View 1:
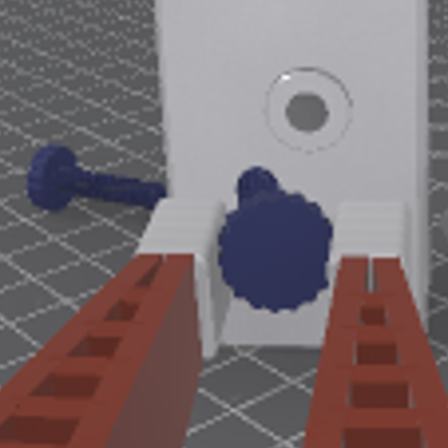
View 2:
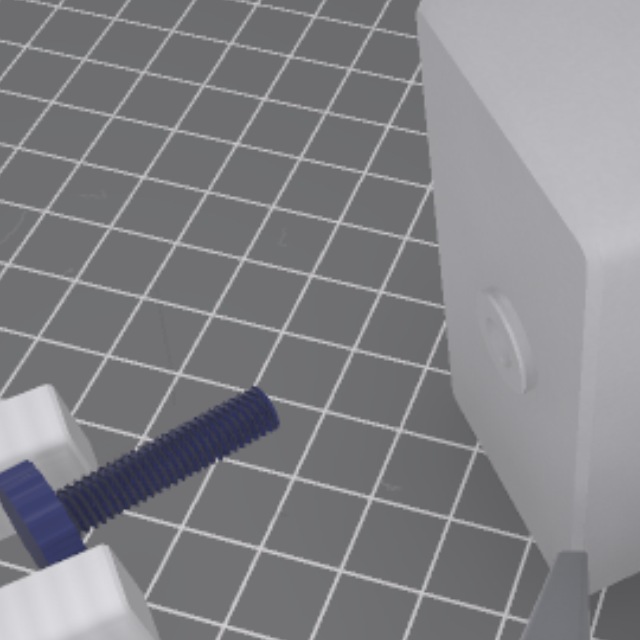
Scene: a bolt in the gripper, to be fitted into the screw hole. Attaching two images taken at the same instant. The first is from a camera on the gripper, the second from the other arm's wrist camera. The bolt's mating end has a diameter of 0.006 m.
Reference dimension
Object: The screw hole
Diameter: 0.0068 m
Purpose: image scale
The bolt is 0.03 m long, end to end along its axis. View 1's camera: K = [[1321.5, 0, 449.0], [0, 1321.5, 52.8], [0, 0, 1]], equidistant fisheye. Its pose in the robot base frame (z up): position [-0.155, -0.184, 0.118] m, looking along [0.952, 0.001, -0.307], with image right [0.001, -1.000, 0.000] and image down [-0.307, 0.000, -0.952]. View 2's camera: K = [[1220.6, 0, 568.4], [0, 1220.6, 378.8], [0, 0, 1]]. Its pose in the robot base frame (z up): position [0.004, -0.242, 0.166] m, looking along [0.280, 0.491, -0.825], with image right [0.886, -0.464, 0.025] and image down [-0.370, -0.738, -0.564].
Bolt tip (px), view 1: (257, 186)
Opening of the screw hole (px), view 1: (307, 112)
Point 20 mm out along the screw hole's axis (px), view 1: (292, 161)
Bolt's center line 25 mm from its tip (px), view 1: (275, 243)
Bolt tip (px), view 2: (266, 407)
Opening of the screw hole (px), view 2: (498, 343)
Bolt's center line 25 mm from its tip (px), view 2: (66, 514)
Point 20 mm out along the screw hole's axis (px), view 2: (345, 404)
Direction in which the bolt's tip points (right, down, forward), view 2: [0.75, -0.45, 0.48]
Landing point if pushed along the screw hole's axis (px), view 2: (484, 321)
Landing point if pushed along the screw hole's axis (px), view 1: (281, 114)
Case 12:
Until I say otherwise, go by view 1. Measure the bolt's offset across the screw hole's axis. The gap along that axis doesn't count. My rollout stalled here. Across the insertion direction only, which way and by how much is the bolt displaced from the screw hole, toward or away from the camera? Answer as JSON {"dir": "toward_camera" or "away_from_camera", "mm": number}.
{"dir": "away_from_camera", "mm": 1.7}
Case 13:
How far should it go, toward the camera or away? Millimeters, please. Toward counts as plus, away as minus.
+1.7 mm
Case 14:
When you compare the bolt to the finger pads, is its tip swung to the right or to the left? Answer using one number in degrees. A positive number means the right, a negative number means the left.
-13
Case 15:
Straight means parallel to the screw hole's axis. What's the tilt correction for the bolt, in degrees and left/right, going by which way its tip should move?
10° right
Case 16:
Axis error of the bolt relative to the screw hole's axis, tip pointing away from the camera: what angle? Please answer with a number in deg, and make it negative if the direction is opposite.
11
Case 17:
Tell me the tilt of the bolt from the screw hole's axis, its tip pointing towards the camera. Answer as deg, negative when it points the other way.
-11
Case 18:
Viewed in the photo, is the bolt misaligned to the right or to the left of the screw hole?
Left
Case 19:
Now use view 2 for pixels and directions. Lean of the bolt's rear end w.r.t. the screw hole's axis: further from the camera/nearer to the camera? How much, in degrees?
Nearer, 13 degrees
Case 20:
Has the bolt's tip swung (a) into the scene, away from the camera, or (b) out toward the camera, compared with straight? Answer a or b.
a
